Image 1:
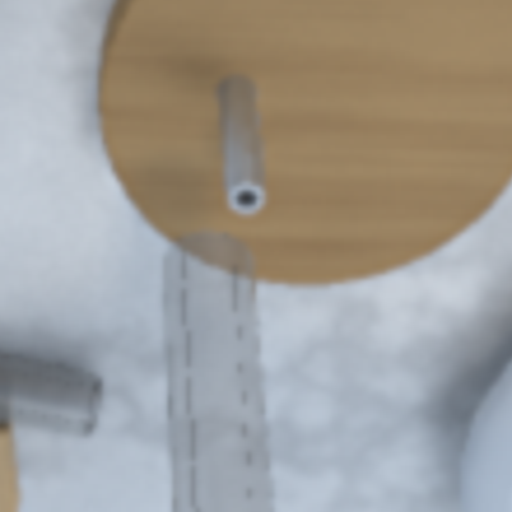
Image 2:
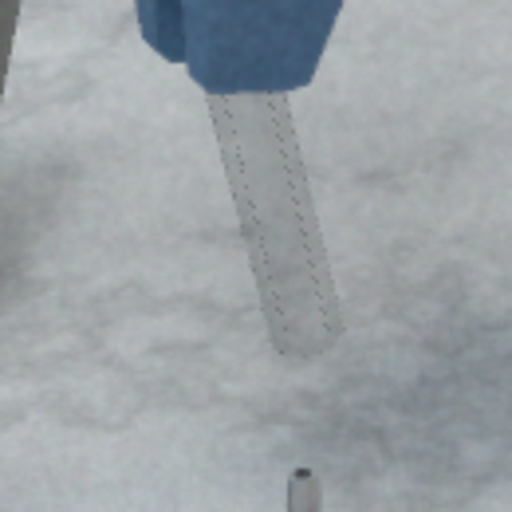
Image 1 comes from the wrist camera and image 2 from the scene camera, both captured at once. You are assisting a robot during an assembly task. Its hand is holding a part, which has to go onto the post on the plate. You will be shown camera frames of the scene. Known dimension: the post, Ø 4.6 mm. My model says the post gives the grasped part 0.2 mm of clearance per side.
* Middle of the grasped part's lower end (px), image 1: (207, 261)
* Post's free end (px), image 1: (246, 198)
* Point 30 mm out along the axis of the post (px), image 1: (264, 392)
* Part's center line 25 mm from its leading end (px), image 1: (220, 469)
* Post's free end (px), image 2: (302, 473)
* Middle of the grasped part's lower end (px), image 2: (307, 337)
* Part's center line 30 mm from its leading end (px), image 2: (251, 116)
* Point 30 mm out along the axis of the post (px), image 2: (283, 248)
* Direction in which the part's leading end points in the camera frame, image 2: [0.20, 0.86, 0.48]
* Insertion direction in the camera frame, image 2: [0.06, 0.91, 0.42]
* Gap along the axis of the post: 15.3 mm
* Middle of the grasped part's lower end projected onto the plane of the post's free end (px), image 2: (316, 448)
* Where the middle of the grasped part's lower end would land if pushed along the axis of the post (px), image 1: (201, 168)
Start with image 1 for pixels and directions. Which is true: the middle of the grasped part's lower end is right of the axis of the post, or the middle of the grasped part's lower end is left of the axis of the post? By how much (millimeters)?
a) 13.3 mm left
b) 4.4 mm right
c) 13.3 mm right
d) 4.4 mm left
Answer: d
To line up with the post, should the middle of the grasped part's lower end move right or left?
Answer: Right
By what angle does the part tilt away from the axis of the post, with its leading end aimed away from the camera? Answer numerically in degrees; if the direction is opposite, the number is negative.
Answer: -9
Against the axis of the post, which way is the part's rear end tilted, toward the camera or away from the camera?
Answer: Away
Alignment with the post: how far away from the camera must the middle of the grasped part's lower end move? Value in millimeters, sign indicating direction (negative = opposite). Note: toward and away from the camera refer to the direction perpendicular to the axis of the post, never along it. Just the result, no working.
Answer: 4.1
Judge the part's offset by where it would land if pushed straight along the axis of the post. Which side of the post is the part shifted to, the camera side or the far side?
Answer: The camera side, 4.1 mm.
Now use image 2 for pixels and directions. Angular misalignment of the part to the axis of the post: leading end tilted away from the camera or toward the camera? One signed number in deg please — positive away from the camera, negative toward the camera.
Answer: 4
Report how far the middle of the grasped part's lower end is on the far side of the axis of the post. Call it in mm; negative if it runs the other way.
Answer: 5.7
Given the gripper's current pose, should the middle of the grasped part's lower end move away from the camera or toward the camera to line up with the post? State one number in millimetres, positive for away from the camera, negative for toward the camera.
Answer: -5.7
